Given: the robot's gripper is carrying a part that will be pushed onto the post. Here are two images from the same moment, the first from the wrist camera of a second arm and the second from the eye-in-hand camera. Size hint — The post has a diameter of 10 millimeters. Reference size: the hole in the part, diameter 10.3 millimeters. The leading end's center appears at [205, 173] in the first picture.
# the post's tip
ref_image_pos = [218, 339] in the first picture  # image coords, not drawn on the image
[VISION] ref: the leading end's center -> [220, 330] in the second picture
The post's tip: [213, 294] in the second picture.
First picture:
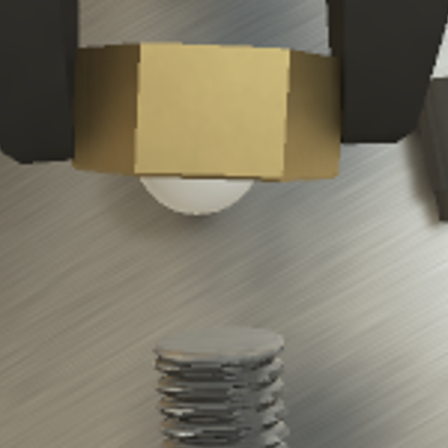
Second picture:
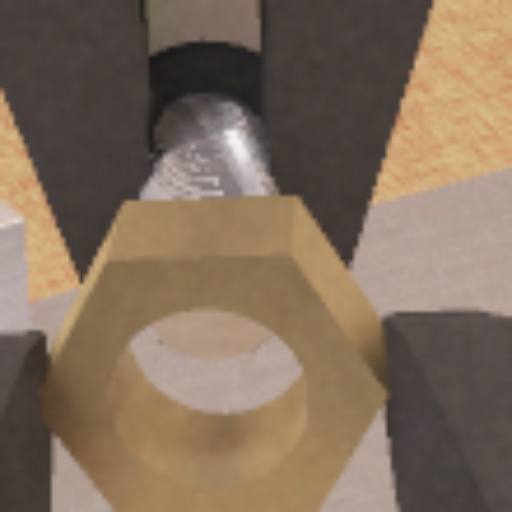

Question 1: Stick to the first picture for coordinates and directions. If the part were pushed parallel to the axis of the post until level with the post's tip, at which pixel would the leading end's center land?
[214, 347]
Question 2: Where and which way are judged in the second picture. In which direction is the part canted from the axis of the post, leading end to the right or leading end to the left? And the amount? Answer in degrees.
5 deg right
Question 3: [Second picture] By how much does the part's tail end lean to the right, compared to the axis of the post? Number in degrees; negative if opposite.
-5
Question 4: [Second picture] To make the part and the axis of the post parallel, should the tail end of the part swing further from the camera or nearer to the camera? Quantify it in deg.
1 deg nearer
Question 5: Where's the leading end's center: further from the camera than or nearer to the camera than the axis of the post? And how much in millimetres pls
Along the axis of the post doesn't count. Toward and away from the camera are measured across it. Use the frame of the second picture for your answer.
3.1 mm nearer
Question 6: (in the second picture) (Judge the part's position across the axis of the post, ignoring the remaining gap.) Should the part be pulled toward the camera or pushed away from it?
pushed
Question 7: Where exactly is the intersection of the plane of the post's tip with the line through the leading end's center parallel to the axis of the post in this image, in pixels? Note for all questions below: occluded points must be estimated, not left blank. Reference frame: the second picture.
[215, 247]
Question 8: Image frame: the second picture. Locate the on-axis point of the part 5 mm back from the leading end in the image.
[213, 370]
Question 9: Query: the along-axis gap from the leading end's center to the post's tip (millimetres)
12.4
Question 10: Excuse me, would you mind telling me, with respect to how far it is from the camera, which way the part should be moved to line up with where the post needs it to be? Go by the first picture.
Farther from the camera
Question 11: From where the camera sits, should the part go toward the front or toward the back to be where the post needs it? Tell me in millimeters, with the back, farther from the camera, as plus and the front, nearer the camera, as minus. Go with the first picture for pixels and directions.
+3.1 mm
